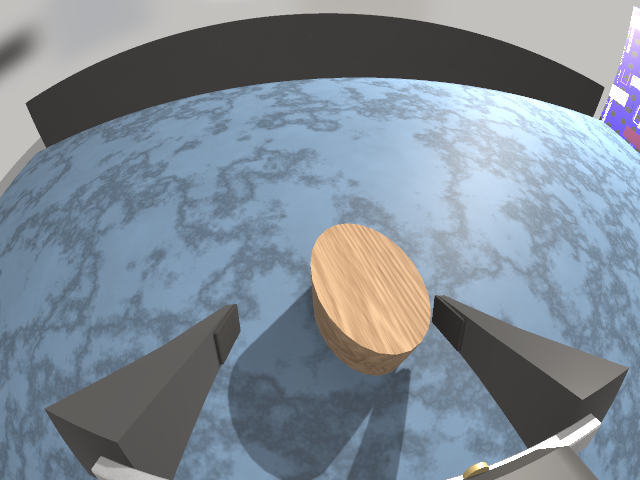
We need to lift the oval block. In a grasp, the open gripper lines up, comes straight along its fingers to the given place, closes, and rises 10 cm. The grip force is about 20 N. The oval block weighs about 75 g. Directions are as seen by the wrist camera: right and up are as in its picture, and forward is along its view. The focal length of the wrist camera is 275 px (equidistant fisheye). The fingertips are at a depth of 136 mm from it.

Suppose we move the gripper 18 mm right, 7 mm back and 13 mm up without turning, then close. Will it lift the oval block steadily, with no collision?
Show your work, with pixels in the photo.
Open fingertips: [269, 297] and [468, 285]
Their height above the table: 35 mm
Way in: clear.
The fingers overlap it by 18 mm from their tips.
Width at the pads: 53 mm
Once gripped, the pads press on it about 10° from head-on.
Weight: about 75 g
Center of mass: [364, 300]
The pads can hold that.
Answer: Yes.

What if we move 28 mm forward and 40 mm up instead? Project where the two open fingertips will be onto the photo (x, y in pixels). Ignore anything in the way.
[250, 240] and [417, 235]
